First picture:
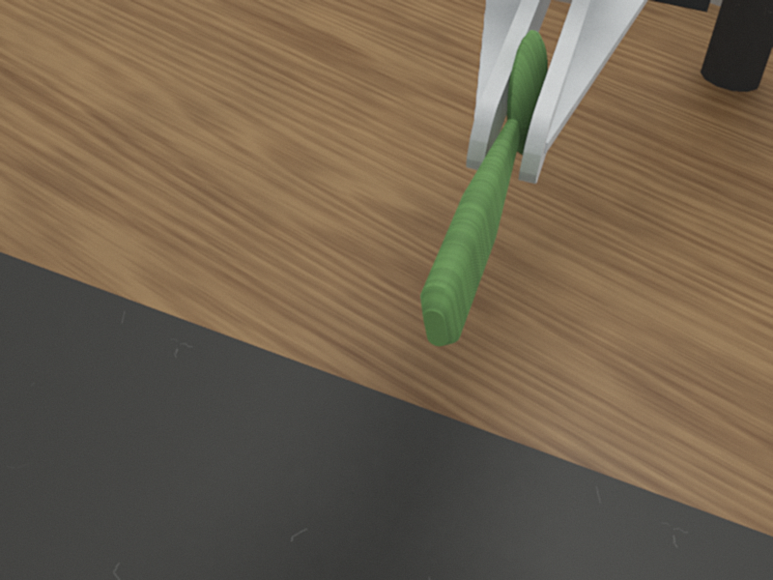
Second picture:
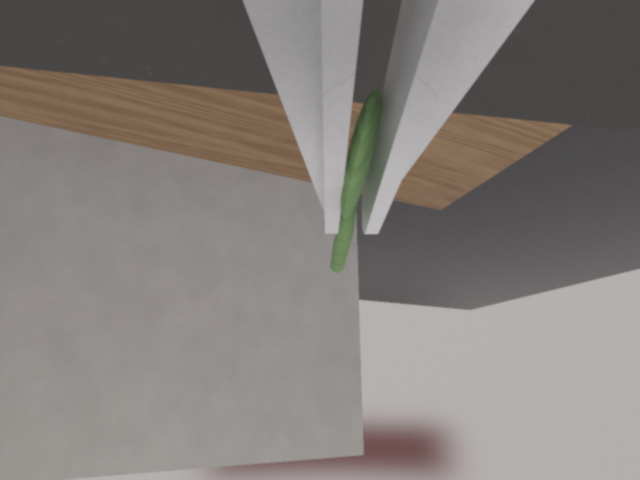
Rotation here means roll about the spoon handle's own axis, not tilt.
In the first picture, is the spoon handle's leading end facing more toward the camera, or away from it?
Toward
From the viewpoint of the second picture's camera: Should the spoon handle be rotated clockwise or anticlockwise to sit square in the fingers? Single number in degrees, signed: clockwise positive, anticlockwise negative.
-16
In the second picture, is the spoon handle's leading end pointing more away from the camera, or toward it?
Away
